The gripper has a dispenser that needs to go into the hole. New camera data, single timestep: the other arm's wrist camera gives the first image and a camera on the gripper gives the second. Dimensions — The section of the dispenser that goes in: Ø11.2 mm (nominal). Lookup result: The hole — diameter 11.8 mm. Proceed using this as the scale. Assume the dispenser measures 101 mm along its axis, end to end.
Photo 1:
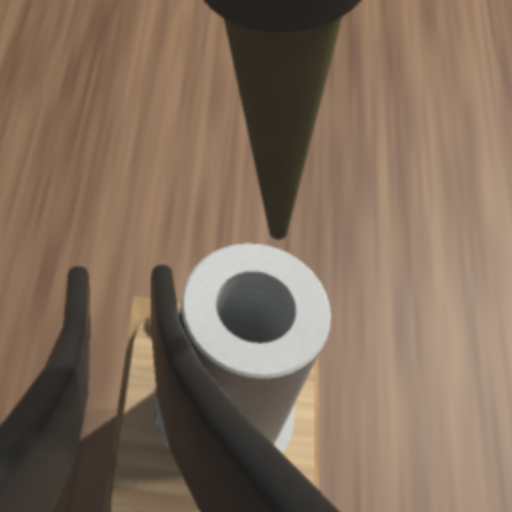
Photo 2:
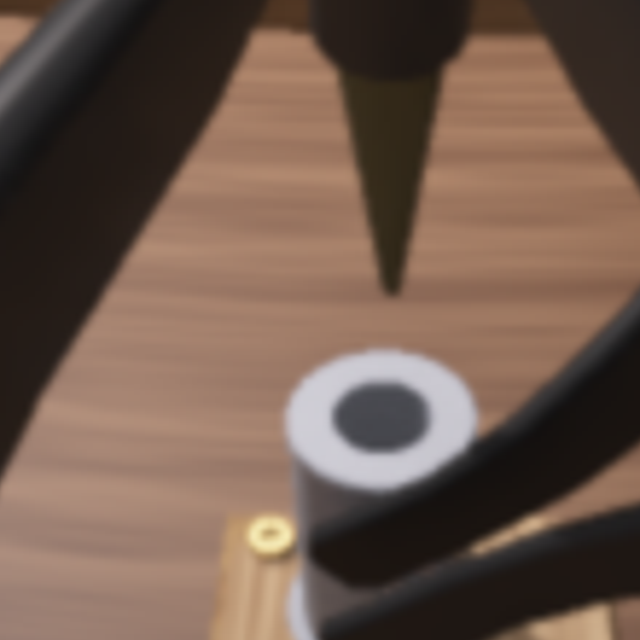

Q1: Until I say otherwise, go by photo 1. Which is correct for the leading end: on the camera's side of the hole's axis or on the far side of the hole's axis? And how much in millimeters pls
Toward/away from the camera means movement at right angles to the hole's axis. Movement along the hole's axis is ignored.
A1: Camera's side, 1.5 mm
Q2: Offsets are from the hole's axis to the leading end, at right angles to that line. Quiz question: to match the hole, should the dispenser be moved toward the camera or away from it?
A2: Away from it
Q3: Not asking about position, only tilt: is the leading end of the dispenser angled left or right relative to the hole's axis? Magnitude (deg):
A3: Right, 8°
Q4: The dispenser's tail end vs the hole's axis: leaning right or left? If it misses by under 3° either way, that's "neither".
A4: Left
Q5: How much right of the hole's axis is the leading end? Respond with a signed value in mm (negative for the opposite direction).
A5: -0.1
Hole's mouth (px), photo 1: (256, 306)
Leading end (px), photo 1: (278, 232)
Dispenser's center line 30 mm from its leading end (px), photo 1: (281, 62)
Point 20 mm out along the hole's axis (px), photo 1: (278, 233)
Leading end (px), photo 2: (391, 288)
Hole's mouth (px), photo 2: (381, 416)
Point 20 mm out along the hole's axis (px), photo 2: (379, 301)
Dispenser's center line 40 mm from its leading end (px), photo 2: (390, 32)
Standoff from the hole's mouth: 22.6 mm
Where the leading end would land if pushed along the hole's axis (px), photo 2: (394, 419)
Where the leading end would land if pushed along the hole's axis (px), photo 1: (253, 314)
